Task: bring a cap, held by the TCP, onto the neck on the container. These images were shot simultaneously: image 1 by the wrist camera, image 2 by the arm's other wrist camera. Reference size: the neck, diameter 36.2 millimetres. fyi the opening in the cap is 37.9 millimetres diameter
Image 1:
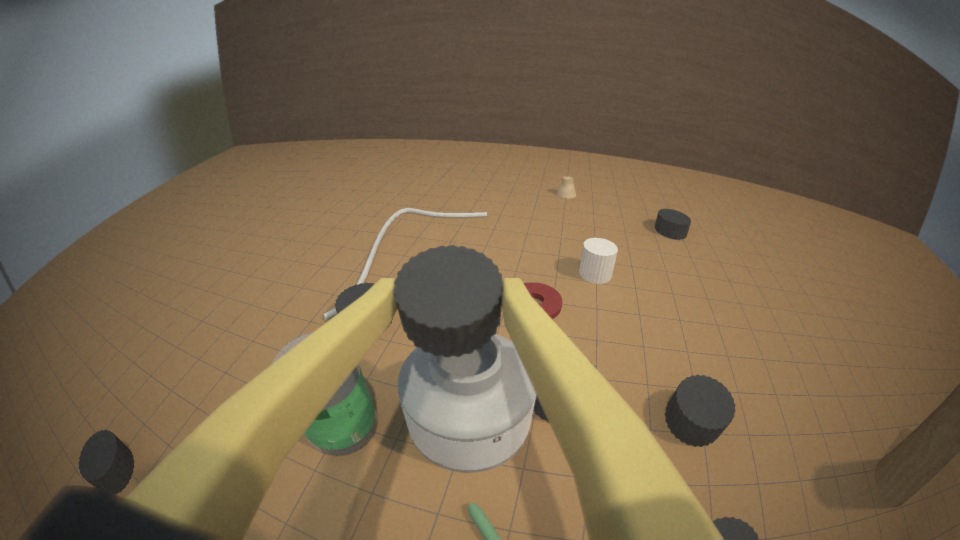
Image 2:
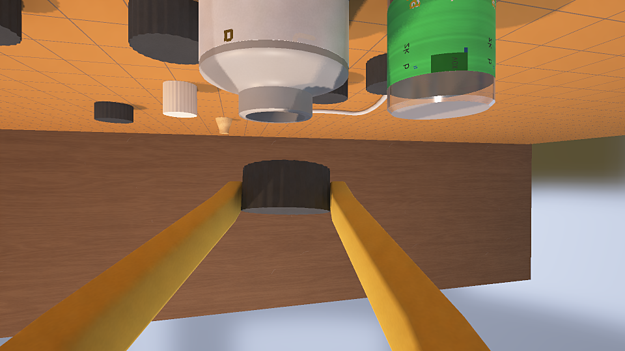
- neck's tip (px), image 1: [466, 352]
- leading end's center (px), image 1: [450, 314]
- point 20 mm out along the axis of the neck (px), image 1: [464, 321]
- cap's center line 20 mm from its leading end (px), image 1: [447, 282]
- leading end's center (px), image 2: [287, 170]
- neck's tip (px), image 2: [276, 117]
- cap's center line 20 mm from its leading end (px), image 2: [286, 211]
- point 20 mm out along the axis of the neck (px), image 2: [276, 157]
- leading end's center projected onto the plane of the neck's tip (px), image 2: [287, 116]
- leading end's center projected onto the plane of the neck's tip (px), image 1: [453, 356]
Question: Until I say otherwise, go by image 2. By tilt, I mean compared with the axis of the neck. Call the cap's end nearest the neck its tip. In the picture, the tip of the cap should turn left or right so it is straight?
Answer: left
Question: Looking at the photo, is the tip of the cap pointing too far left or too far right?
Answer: It's pointing too far right.
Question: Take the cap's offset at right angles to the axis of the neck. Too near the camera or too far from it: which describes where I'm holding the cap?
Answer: Too near the camera.
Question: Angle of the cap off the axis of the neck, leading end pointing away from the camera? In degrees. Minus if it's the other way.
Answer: 12
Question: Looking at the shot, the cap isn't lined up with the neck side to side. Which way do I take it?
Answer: Left
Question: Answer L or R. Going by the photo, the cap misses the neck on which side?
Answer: R
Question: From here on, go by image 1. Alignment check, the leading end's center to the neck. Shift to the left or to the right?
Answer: right
